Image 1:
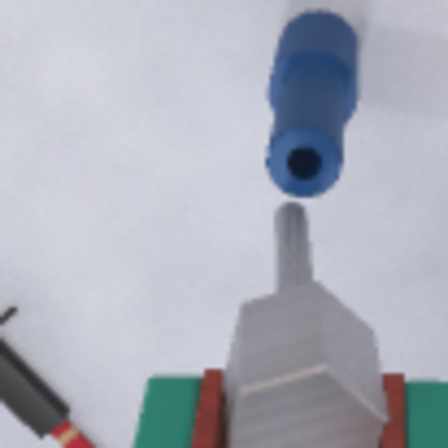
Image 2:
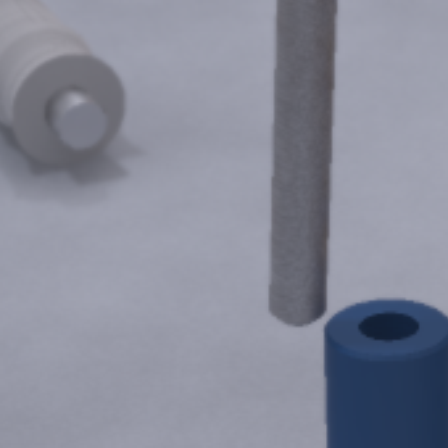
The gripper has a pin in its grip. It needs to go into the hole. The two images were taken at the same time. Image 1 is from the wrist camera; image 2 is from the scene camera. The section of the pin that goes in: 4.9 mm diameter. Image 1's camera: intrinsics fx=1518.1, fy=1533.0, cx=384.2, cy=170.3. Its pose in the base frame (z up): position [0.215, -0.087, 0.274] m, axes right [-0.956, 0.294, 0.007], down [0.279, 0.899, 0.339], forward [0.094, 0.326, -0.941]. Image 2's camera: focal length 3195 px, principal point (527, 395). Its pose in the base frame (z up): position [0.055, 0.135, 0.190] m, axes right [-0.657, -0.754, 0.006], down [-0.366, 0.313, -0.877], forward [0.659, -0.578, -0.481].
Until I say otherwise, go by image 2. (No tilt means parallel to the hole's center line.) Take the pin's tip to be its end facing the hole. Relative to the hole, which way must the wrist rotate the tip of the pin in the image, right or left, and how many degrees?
Right, 3 degrees

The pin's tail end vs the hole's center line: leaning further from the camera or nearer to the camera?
nearer

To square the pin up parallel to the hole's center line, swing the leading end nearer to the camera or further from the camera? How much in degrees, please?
nearer, 3°
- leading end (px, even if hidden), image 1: (291, 215)
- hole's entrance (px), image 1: (304, 163)
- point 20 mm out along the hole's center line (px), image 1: (297, 212)
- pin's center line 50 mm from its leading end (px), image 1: (299, 359)
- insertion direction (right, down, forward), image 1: [-0.01, -0.34, 0.94]
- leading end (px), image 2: (297, 316)
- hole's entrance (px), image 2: (389, 326)
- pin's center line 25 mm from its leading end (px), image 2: (305, 53)
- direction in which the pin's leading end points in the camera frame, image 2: [-0.06, 0.85, 0.53]
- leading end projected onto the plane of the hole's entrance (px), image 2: (297, 332)
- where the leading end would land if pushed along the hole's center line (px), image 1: (291, 211)

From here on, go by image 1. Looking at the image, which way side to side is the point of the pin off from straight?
Left

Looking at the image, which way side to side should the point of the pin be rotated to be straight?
Right
